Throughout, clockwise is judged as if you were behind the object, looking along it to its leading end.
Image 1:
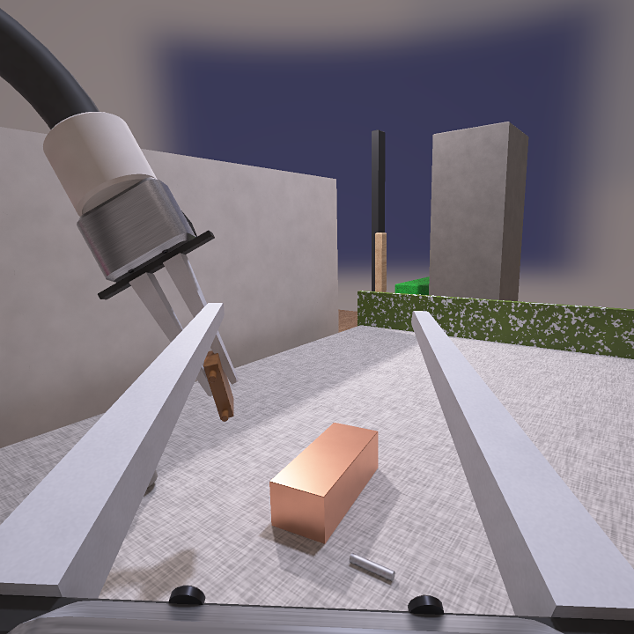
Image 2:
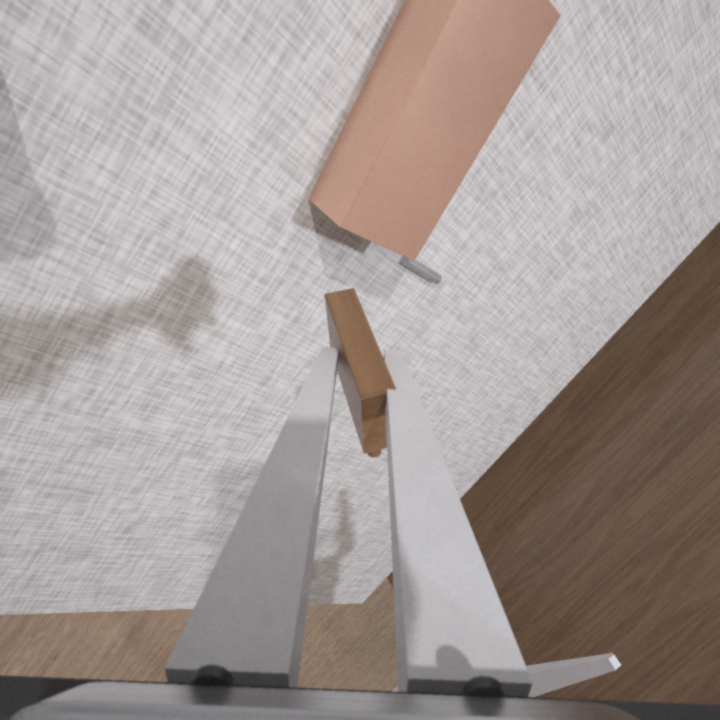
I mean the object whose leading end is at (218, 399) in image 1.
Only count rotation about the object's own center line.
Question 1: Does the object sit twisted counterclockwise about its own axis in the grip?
yes

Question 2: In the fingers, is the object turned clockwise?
no
